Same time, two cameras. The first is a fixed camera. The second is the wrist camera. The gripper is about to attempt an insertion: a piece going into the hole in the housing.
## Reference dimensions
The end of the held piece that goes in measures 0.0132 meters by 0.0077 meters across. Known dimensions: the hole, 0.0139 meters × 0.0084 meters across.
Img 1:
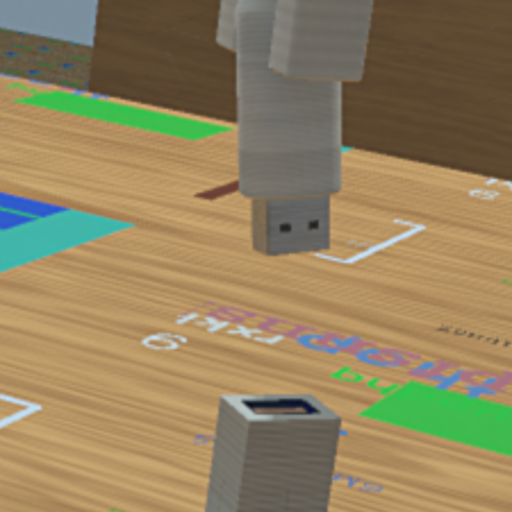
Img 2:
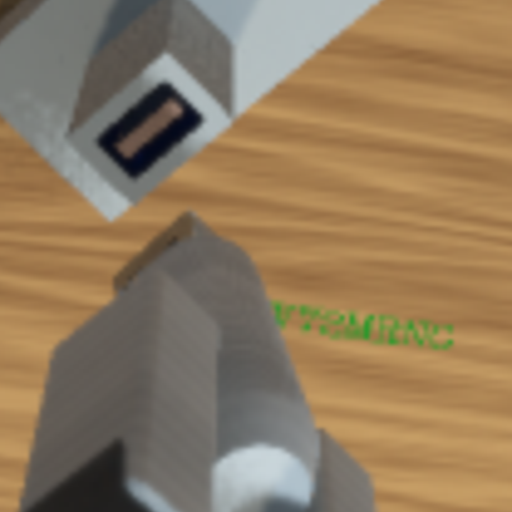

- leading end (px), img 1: [291, 249]
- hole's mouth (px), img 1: [280, 406]
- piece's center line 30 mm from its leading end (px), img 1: [289, 92]
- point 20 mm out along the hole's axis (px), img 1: [295, 307]
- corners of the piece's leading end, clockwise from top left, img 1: [250, 249], [313, 243], [331, 249], [267, 256]
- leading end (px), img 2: [170, 262]
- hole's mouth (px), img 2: [149, 130]
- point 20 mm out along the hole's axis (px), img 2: [141, 187]
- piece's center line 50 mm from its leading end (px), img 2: [231, 499]
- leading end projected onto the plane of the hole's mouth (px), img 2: [178, 170]
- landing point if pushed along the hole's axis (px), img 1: [270, 394]
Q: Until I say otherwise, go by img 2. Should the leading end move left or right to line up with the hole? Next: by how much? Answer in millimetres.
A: left, 5 mm
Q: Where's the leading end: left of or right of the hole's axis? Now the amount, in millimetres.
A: right, 5 mm
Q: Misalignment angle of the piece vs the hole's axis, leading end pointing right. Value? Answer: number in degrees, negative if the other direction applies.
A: -9
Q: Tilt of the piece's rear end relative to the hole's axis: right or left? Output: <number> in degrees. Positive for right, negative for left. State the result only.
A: 9
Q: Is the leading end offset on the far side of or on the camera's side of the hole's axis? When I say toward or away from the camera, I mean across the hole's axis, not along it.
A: far side
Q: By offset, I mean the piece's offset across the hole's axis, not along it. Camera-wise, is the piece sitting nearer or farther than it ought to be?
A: farther
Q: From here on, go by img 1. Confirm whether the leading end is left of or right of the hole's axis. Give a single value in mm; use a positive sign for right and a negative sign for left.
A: -2
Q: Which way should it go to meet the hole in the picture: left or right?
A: Right
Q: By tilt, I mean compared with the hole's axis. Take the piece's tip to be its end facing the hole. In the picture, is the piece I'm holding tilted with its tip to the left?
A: No
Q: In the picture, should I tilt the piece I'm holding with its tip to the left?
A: Yes
